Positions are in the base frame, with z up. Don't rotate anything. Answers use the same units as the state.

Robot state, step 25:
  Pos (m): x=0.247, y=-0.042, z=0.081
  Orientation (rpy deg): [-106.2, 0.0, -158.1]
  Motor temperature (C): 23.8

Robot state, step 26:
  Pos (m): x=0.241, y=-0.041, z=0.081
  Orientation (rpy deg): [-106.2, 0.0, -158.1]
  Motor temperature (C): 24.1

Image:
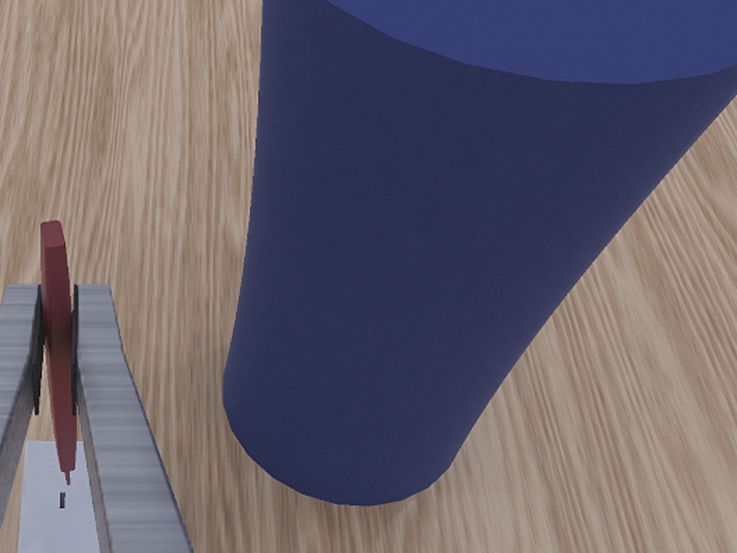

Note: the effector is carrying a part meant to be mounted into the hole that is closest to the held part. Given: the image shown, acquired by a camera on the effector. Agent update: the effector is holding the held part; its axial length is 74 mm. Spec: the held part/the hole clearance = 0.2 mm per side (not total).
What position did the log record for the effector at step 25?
x=0.247, y=-0.042, z=0.081

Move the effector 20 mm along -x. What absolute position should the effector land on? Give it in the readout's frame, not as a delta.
x=0.221, y=-0.041, z=0.081

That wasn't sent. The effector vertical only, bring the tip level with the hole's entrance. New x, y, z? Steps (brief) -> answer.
Now at x=0.241, y=-0.041, z=0.081
Move by x=0.000, y=0.000, z=-0.011
x: 0.241 + 0.000 = 0.241
y: -0.041 + 0.000 = -0.041
z: 0.081 - 0.011 = 0.070
Final answer: x=0.241, y=-0.041, z=0.070
